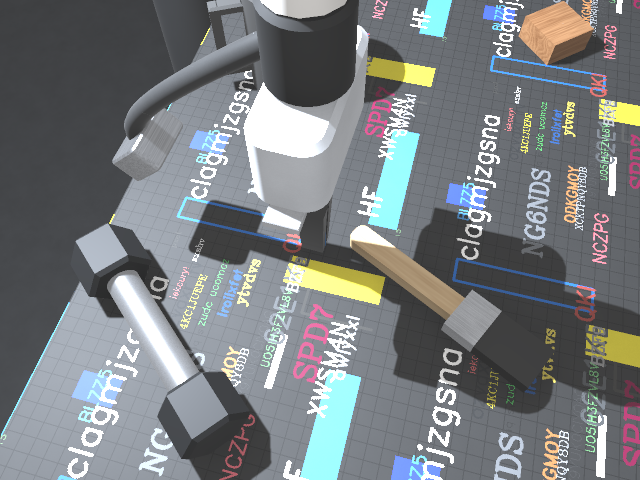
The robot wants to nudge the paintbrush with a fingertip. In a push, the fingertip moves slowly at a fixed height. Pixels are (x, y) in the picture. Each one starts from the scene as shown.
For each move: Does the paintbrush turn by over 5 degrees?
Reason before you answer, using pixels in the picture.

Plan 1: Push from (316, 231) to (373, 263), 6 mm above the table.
Center of mass: (454, 308)
The line of the push goes through the center of mass.
That leaves almost no lever to turn it.
Answer: No.

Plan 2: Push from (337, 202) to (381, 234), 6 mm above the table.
Center of mass: (454, 308)
Looking along the push, its line passes 13 mm left of the center of mass.
The fingertip meets that side 70° from head-on, so it slides along it, and the force ends up near the center of mass.
Answer: No.

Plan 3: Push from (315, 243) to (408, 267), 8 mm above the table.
Center of mass: (454, 308)
Looking along the push, its line passes 23 mm left of the center of mass.
Pushing on the left turns it clockwise.
Answer: Yes.
